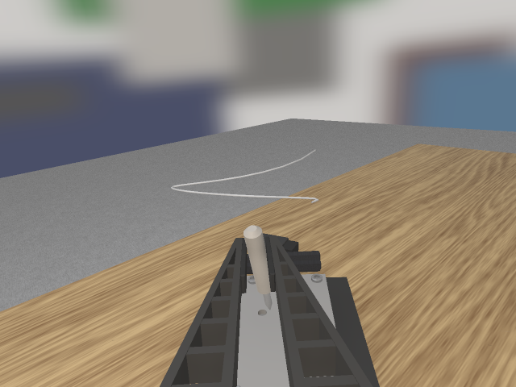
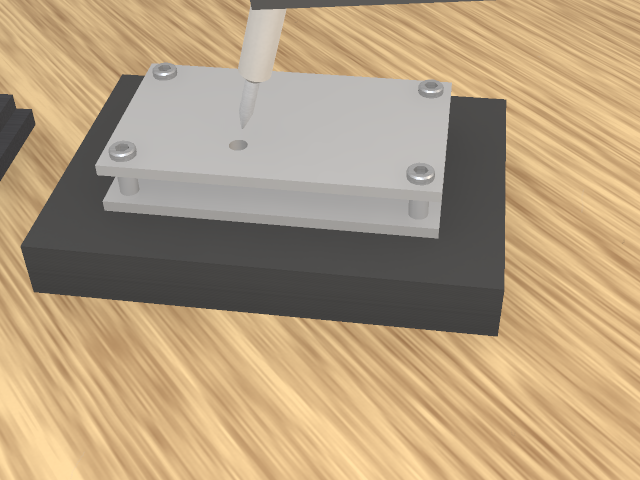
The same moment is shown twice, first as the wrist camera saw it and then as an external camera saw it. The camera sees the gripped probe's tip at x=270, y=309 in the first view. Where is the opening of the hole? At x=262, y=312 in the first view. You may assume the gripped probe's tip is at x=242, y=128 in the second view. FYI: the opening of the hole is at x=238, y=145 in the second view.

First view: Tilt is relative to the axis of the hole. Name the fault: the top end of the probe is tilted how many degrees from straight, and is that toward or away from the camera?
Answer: 14 degrees toward the camera
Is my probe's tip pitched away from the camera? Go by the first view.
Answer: Yes.
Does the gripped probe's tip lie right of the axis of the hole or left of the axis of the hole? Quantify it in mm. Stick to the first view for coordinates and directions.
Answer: right, 4.3 mm
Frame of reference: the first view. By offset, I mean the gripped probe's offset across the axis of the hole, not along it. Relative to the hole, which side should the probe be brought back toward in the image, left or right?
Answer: Left
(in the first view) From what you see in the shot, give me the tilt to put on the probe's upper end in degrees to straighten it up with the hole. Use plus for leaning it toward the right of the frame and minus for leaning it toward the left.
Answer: 5°
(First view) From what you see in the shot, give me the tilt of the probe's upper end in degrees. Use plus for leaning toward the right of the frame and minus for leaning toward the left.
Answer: -5°
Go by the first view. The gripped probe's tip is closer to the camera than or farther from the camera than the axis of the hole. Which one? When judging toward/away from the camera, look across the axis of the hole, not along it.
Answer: closer
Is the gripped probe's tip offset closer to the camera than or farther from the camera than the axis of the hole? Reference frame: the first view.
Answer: closer
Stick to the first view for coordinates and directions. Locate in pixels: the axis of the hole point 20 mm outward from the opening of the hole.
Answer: x=259, y=281
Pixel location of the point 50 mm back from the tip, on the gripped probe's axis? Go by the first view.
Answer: x=254, y=241
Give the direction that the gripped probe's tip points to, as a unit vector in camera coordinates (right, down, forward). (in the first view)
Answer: [0.16, 0.81, 0.56]
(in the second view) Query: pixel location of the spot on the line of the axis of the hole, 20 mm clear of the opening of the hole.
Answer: x=232, y=76
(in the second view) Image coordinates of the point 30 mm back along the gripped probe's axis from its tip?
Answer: x=263, y=31
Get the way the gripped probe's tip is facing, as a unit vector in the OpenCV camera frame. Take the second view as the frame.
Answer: [-0.22, 0.68, 0.70]
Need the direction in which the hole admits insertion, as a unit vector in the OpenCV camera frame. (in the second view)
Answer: [0.02, 0.76, 0.65]
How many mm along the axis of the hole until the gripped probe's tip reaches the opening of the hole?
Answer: 2.2 mm
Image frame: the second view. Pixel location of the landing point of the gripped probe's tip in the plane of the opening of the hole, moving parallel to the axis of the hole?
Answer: x=243, y=135
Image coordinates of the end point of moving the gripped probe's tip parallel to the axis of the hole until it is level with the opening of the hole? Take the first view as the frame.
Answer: x=270, y=312
